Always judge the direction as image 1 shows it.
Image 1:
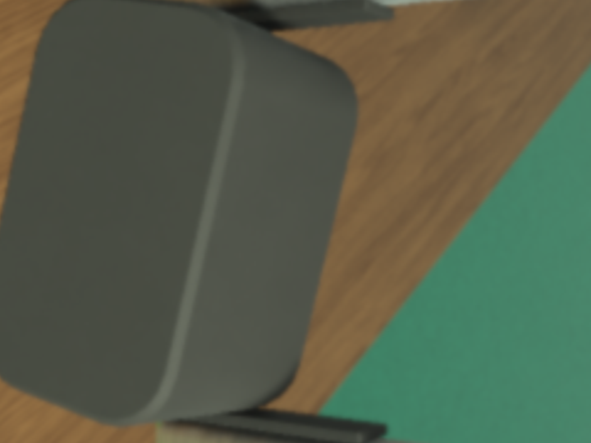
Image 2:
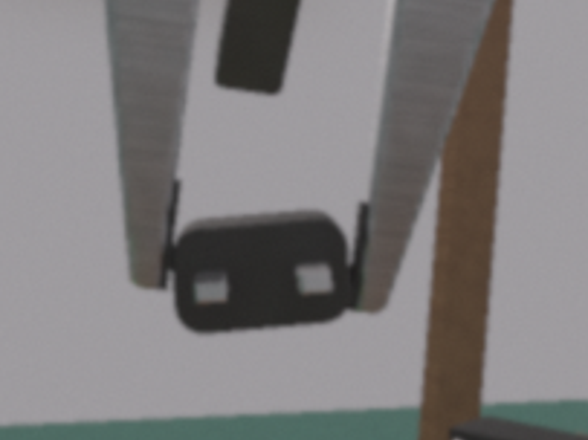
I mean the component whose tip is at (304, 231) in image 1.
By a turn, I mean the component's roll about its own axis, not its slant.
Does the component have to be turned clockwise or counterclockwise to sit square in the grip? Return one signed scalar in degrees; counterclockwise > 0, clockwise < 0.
12

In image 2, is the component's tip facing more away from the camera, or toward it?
toward
